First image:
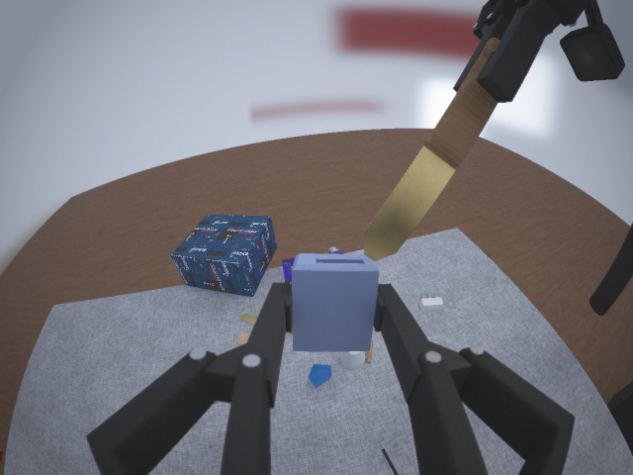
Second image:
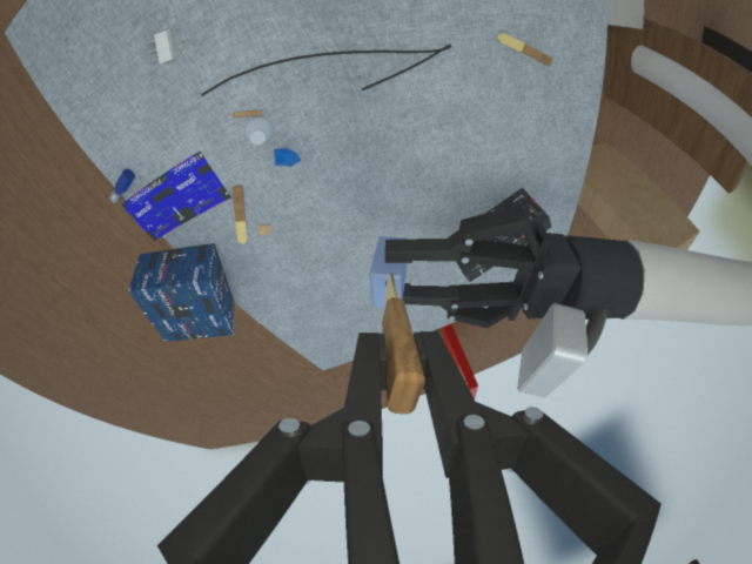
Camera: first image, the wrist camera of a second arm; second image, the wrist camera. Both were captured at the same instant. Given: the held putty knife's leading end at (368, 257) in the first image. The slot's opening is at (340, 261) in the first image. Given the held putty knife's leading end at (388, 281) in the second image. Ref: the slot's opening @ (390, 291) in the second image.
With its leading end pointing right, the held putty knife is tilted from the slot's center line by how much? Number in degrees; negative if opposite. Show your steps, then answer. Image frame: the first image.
Leading end at (368, 257)
50 mm back along its center line: (441, 155)
If it were straight, that would be at (373, 133)
The difference has a component of 65.8 px right
At about 2.51 px/mm, that's 65.8 / 2.51 = 26.2 mm
Its back end leans asin(26.2 / 50) = 32° that way, so its leading end points left
Answer: -32
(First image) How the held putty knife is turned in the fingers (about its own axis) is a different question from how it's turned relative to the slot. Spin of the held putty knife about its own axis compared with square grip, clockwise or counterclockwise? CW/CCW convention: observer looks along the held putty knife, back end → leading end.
clockwise
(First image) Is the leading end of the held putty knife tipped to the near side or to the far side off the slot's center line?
far side
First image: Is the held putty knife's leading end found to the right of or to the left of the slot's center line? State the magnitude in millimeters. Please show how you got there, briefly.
Leading end at (368, 257), slot at (340, 261)
Gap along the axis ≈ 1.5 mm
Pushed straight in, it lands at (368, 261)
Its miss has a component of 28.5 px right
Scale that way ≈ 2.46 px/mm
Offset = 28.5 / 2.46 = 11.6 mm
Answer: right, 11.6 mm
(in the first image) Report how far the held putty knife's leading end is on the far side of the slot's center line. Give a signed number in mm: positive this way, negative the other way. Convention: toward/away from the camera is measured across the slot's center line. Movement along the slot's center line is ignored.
2.8
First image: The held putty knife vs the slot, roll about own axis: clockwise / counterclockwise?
clockwise
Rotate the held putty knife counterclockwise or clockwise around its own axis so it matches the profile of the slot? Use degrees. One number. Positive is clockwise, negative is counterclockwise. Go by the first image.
-12
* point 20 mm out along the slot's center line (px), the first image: (342, 211)
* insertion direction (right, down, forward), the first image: [-0.02, 0.98, 0.18]
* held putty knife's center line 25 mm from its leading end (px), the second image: (390, 294)
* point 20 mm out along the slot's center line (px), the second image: (385, 316)
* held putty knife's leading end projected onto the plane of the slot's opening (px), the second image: (388, 279)
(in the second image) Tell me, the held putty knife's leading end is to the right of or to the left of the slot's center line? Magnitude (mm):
left, 2.6 mm
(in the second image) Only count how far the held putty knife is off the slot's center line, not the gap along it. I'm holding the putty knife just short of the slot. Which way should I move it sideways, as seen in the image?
Right.
